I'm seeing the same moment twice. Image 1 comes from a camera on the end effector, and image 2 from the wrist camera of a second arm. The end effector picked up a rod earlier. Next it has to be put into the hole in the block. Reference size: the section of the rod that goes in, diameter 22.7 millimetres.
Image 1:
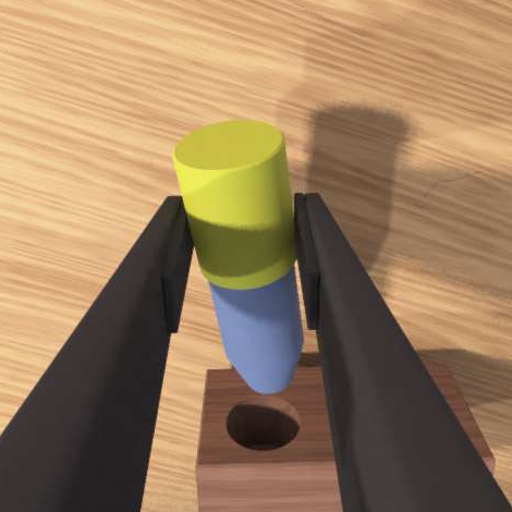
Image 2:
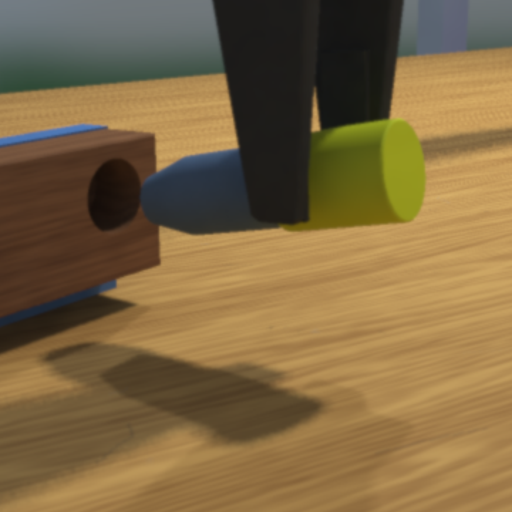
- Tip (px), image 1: [269, 373]
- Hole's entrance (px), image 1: [263, 421]
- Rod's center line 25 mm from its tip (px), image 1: [258, 312]
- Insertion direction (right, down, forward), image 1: [0.01, 0.93, 0.37]
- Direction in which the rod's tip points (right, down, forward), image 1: [0.13, 0.83, 0.54]
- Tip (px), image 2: [156, 200]
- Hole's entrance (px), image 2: [115, 196]
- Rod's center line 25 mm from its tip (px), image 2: [227, 191]
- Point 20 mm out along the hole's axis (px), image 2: [162, 203]
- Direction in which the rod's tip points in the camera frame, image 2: [-0.77, 0.04, 0.64]
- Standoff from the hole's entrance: 19.4 mm
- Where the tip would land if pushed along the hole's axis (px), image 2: [109, 193]
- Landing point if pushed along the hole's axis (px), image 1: [270, 424]

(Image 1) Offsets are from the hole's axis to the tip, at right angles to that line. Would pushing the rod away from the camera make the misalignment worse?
No

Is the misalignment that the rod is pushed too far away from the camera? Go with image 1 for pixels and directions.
No

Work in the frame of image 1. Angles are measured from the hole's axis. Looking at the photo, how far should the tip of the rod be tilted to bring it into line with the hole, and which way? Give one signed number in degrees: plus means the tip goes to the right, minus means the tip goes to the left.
-6.7°

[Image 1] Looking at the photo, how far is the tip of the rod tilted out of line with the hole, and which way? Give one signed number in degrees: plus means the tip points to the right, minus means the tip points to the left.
6.7°

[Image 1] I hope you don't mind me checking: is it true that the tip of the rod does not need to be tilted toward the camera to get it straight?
No
